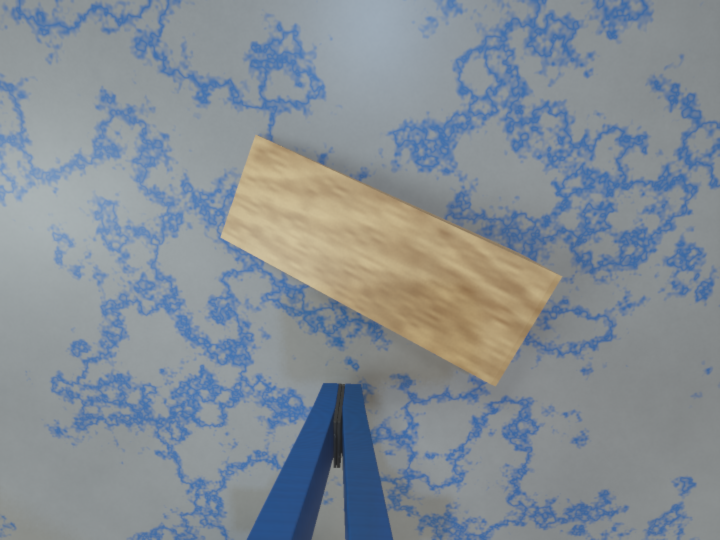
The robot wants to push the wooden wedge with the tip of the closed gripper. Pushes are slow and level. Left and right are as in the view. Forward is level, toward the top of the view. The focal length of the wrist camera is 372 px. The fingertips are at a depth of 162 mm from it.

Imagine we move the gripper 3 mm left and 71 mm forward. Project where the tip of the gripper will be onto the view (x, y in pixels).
[332, 243]

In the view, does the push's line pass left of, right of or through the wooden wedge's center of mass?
Left of it

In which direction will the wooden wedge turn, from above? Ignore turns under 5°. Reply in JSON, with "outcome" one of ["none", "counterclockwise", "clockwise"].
{"outcome": "clockwise"}

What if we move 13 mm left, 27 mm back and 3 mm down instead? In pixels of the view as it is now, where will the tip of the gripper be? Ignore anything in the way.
[316, 450]

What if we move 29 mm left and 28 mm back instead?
[279, 457]
